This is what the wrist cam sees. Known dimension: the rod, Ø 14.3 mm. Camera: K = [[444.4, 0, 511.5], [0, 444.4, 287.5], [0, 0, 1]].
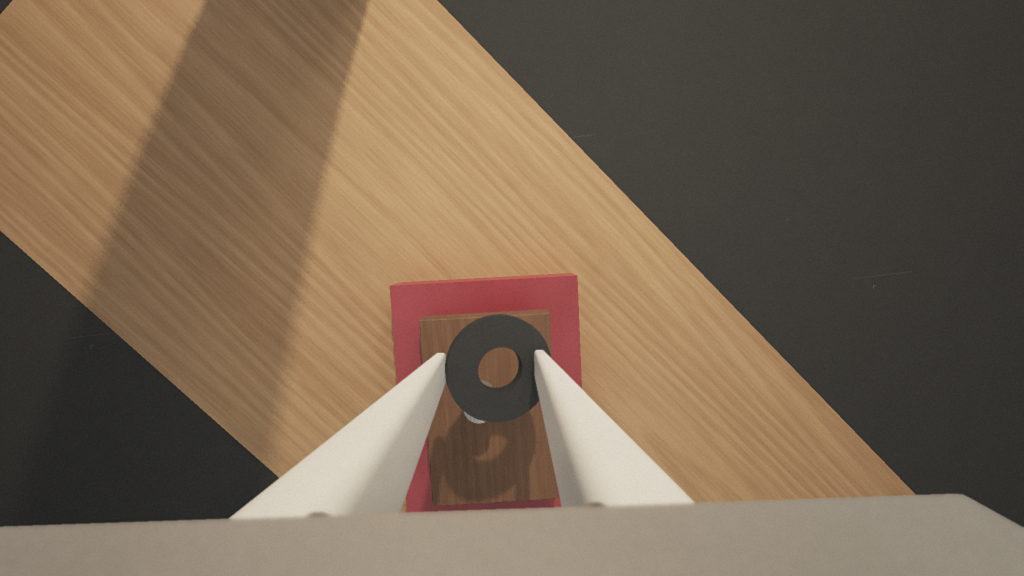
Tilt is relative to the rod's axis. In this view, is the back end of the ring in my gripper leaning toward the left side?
No

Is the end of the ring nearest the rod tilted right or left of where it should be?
left

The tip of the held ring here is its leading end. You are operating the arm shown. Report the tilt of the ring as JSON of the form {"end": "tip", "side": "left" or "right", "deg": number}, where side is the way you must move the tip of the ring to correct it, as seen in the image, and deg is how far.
{"end": "tip", "side": "right", "deg": 14}

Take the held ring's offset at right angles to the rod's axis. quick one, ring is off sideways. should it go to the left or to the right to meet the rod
to the left

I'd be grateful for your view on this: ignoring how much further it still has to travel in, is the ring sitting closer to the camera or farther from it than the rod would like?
closer
